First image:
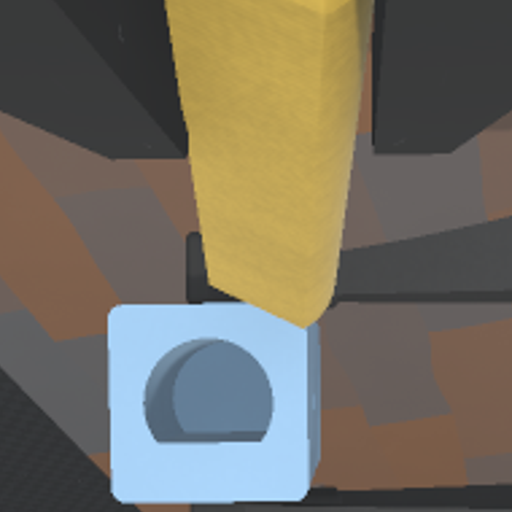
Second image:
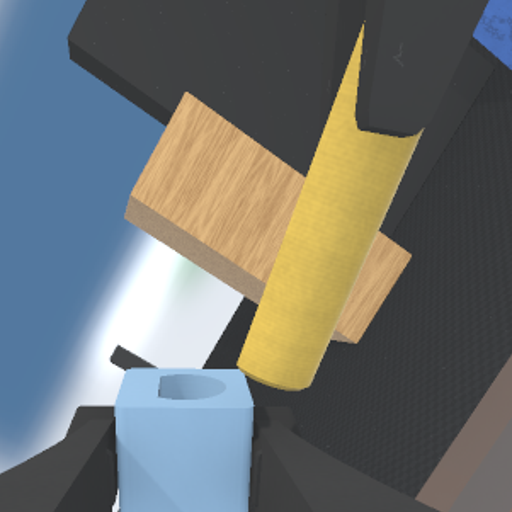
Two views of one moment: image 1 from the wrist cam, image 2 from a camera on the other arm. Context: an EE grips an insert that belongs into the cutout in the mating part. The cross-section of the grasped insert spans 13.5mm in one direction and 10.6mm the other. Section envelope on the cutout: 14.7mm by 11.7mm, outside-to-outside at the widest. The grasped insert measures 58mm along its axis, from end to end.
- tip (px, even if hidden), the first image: (272, 279)
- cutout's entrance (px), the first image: (208, 403)
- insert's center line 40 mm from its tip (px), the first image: (270, 79)
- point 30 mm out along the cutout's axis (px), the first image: (163, 415)
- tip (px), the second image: (268, 373)
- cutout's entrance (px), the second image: (184, 386)
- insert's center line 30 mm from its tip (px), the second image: (348, 174)
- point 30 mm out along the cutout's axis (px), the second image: (185, 198)
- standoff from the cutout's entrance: 4.7 mm
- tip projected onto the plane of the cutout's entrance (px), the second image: (266, 401)
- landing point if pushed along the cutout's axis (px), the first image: (275, 282)
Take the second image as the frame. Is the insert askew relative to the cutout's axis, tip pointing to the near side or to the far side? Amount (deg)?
far side, 3.0 deg
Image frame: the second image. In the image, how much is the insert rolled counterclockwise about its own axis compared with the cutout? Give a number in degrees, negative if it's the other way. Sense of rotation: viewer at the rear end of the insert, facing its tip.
-26.5
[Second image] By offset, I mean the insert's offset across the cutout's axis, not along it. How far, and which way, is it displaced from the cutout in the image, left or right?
13.9 mm right
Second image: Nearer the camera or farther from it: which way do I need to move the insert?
Farther from it.
